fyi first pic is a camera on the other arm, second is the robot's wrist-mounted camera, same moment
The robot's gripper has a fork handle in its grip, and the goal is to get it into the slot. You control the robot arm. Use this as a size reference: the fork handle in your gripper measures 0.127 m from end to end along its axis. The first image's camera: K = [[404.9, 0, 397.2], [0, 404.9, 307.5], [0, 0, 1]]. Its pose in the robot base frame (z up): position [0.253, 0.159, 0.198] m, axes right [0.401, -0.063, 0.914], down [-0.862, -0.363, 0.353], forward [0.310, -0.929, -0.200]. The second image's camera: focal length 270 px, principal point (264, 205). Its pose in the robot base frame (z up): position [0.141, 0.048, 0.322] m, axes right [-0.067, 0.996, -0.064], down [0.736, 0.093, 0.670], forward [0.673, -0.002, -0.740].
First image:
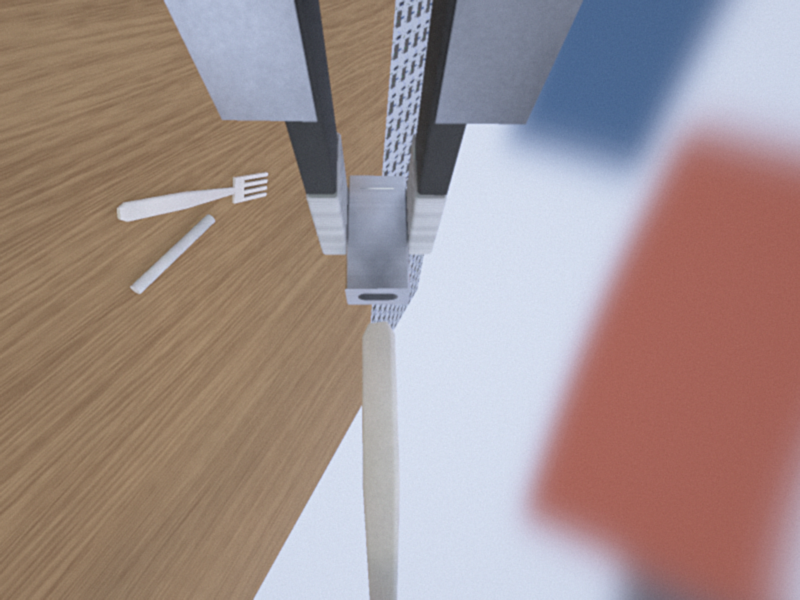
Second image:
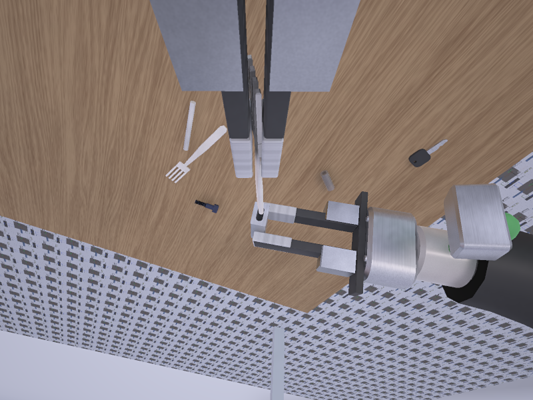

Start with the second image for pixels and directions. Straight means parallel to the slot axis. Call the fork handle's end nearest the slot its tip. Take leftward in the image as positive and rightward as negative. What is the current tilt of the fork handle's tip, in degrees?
-2°

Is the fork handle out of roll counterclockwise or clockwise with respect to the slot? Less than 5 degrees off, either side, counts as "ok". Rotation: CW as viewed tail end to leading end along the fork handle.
Counterclockwise

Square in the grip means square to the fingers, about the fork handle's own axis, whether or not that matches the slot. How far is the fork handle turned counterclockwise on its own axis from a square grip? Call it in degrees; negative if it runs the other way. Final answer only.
+10

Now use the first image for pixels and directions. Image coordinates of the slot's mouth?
(377, 296)

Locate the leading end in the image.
(378, 323)

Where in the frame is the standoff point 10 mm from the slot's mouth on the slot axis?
(378, 327)

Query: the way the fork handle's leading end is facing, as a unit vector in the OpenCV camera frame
[-0.03, -0.94, 0.33]

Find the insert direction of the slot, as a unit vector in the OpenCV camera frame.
[-0.02, -0.93, 0.37]

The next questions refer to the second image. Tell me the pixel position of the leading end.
(260, 209)

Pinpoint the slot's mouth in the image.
(260, 213)

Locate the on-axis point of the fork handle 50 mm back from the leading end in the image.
(258, 179)

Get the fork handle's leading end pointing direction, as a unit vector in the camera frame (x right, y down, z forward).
[0.00, 0.38, 0.93]

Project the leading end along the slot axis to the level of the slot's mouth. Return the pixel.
(260, 213)

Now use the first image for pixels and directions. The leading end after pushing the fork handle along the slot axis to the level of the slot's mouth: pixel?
(377, 296)

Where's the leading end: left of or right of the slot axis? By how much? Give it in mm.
0.0 mm
